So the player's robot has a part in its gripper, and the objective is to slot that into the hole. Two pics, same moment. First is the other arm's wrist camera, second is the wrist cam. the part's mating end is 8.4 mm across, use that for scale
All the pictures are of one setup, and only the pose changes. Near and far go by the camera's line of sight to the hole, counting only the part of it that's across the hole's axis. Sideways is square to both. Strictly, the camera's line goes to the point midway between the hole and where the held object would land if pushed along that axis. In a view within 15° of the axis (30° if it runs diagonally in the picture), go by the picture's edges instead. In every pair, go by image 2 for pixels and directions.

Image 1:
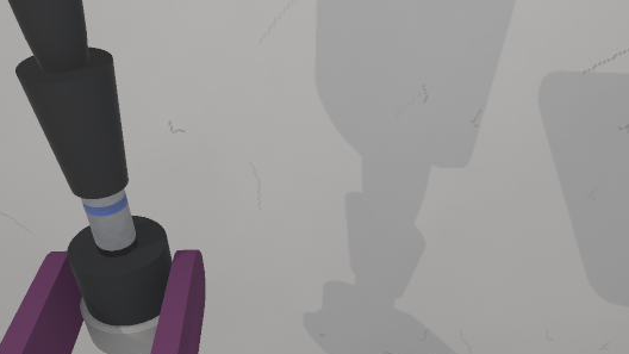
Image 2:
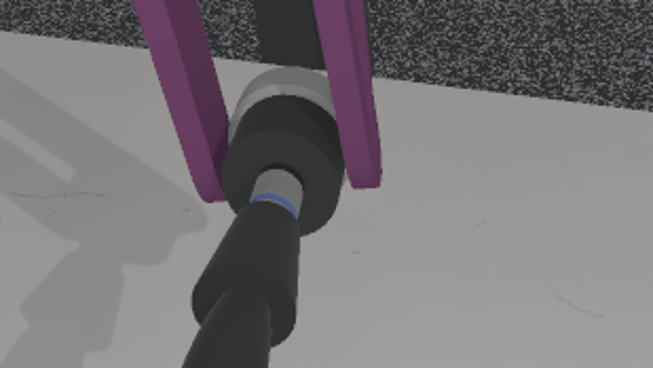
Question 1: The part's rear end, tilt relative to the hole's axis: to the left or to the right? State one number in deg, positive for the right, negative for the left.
0
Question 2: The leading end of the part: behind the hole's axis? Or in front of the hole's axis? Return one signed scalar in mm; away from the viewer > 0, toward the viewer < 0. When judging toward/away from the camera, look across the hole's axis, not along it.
0.0

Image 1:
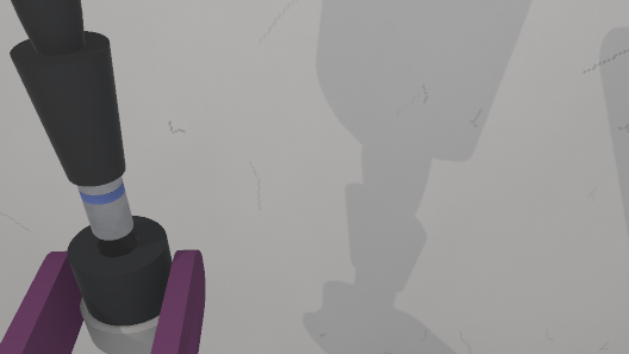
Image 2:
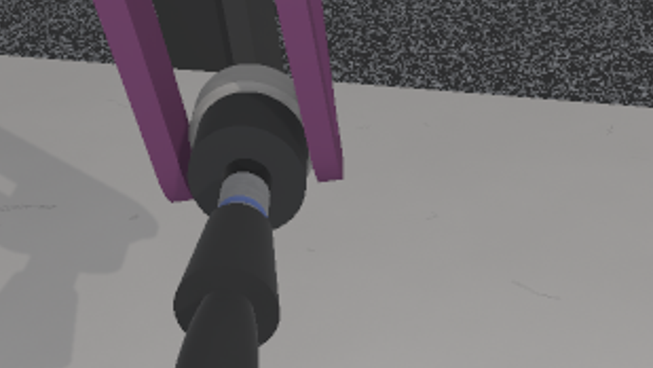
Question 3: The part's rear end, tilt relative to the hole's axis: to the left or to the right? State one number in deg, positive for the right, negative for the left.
0
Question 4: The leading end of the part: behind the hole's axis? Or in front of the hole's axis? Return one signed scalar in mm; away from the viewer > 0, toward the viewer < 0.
0.1
